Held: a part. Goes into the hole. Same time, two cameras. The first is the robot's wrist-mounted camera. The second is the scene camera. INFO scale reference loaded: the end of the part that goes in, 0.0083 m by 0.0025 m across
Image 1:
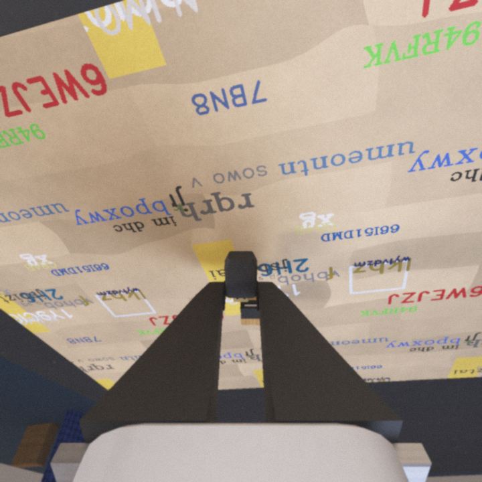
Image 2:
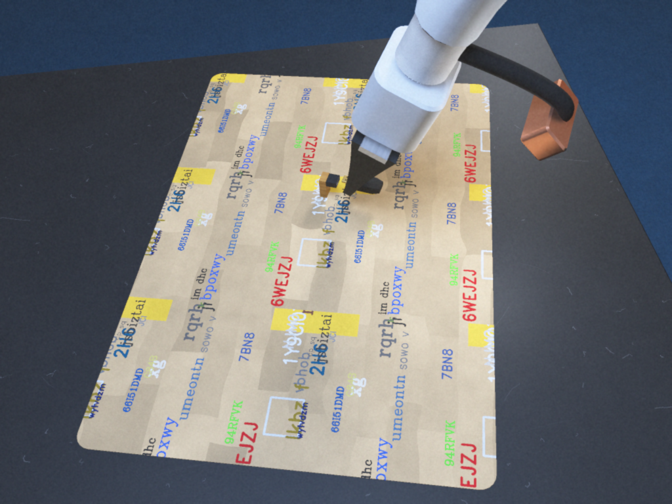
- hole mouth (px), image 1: (250, 304)
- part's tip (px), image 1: (240, 300)
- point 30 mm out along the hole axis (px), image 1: (248, 268)
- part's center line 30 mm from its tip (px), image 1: (240, 263)
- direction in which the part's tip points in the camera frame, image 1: [0.00, 0.69, 0.73]
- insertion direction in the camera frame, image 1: [0.06, 0.69, 0.72]
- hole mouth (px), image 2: (338, 181)
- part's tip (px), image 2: (342, 178)
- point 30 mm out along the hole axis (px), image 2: (370, 187)
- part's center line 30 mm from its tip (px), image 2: (374, 186)
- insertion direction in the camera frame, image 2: [-0.96, -0.20, 0.21]
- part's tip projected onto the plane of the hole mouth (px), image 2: (339, 178)
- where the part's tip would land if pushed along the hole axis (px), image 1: (241, 303)
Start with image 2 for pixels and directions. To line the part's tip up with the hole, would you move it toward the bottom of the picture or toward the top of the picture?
down
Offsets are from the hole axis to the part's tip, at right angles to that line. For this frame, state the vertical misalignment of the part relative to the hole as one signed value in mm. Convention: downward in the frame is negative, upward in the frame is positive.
+3.3 mm
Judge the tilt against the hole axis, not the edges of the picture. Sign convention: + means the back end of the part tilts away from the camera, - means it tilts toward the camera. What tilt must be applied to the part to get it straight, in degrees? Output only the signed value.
+3
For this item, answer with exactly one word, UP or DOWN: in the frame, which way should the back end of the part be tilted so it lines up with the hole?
UP
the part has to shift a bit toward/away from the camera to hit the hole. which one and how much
toward, 3.9 mm
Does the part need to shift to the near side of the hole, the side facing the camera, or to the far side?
near
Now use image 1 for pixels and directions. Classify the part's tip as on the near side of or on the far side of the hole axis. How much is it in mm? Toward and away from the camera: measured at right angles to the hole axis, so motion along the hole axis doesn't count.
far side, 1.1 mm
